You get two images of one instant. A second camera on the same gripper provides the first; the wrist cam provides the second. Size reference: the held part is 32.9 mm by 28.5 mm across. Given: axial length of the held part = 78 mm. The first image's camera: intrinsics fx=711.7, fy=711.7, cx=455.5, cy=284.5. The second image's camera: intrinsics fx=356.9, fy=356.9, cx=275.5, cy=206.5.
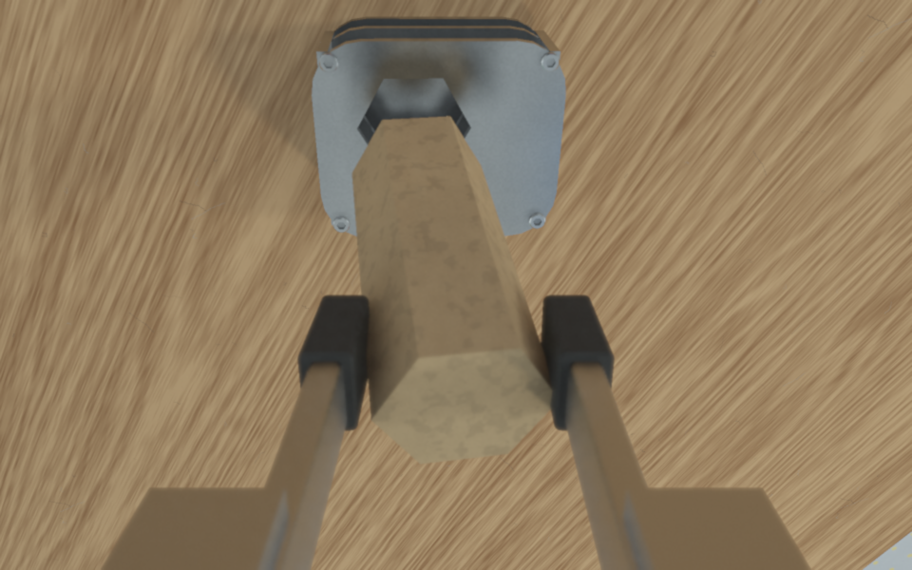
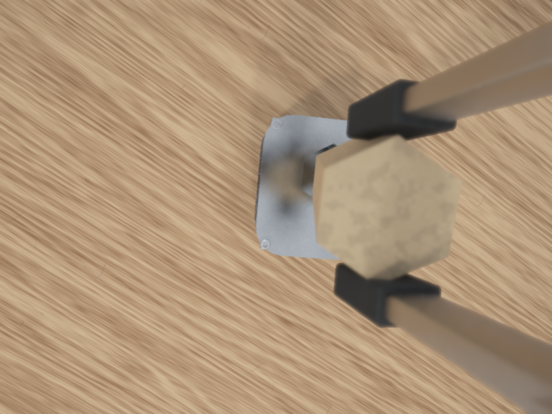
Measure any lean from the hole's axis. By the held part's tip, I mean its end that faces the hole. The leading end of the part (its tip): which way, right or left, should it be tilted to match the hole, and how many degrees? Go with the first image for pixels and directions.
Right, 4°

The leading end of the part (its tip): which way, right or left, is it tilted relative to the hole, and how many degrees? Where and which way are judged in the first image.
Left, 4°

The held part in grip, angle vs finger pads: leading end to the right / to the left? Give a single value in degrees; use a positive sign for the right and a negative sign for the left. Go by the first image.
-9

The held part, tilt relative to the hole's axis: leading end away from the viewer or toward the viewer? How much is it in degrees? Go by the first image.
toward, 10°
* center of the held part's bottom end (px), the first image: (417, 169)
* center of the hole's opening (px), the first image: (414, 128)
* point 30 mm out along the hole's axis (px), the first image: (416, 168)
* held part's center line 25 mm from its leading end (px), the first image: (429, 227)
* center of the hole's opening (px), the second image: (330, 175)
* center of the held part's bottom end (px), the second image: (347, 177)
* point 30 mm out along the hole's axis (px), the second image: (347, 177)
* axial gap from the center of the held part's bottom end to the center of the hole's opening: 30.8 mm
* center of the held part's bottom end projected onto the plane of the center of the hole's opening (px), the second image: (330, 176)
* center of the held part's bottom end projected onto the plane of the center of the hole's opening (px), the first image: (414, 128)

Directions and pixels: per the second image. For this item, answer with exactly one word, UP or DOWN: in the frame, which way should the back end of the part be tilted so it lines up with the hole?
UP

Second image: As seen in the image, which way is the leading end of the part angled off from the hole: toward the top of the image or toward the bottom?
top

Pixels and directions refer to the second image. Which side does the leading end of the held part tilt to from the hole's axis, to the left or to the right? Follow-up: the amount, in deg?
right, 10°

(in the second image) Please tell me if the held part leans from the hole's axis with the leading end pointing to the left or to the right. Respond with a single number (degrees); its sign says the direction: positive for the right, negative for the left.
10
